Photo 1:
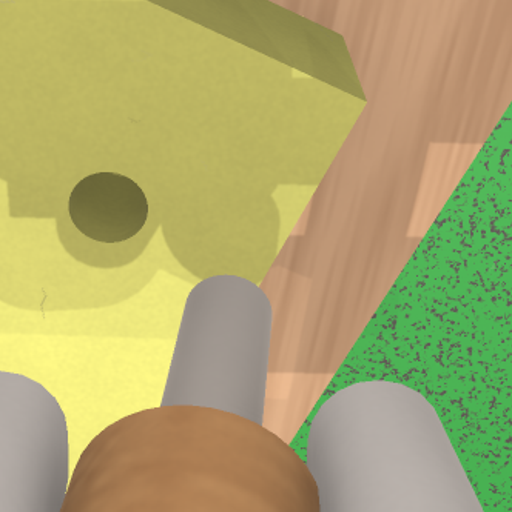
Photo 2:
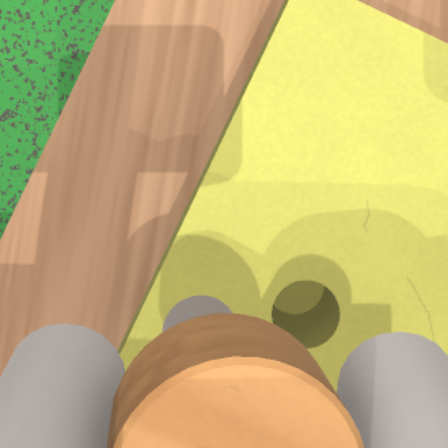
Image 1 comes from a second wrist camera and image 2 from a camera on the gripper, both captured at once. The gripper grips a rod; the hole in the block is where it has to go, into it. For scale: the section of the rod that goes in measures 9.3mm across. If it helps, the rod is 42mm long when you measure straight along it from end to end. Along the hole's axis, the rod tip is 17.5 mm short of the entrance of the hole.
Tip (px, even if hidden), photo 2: (199, 330)
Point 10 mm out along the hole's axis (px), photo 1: (98, 249)
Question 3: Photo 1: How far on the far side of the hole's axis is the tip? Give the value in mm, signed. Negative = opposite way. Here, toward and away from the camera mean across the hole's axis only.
+1.0
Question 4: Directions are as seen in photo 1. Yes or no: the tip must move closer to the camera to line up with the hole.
Yes
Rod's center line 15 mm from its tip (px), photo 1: (214, 396)
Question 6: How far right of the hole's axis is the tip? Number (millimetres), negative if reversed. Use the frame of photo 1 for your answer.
+15.0
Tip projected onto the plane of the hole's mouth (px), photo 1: (228, 227)
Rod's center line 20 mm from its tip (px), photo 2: (213, 388)
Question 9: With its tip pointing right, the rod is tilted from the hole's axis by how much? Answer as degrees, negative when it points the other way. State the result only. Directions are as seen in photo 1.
+6
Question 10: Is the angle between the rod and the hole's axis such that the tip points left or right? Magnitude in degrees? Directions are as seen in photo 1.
6 degrees right
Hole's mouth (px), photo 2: (305, 314)
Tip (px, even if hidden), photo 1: (229, 307)
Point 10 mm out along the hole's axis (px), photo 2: (313, 334)
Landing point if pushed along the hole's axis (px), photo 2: (202, 296)
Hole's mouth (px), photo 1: (108, 207)
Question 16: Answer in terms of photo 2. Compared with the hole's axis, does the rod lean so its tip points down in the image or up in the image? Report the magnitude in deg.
1 degree up
